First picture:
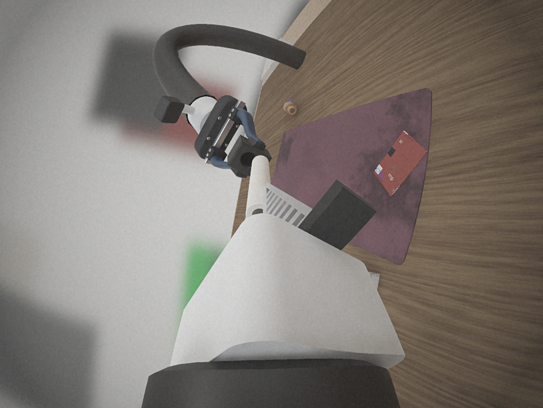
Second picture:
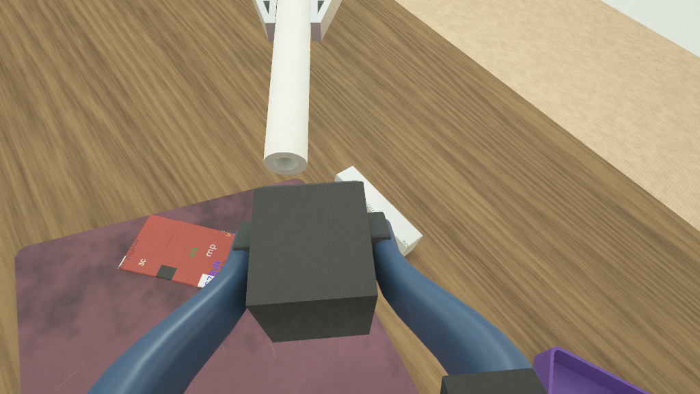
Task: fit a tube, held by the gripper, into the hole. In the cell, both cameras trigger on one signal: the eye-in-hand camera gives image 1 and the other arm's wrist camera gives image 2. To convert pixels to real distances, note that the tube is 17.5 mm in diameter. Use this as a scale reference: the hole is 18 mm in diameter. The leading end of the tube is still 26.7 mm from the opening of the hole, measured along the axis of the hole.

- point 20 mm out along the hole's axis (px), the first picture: (250, 165)

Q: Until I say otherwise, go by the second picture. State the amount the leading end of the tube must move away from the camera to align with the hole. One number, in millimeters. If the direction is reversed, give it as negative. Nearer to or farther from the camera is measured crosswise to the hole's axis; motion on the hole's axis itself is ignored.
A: -7

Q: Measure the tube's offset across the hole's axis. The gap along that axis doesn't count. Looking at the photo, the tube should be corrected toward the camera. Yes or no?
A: Yes
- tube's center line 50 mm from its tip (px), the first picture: (260, 182)
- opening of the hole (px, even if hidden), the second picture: (309, 211)
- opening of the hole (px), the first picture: (248, 159)
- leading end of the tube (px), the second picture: (285, 164)
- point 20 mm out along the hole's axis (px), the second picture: (307, 165)
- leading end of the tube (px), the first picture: (260, 163)
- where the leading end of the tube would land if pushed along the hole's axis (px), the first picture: (257, 155)
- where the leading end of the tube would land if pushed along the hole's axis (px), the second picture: (284, 221)

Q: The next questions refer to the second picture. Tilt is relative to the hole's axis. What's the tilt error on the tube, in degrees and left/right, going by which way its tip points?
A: 2° left

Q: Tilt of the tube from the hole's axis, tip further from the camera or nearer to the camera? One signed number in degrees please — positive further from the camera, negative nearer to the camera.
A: 7

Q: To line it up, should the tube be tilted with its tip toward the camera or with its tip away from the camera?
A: Tilt it 7° with its tip toward the camera.
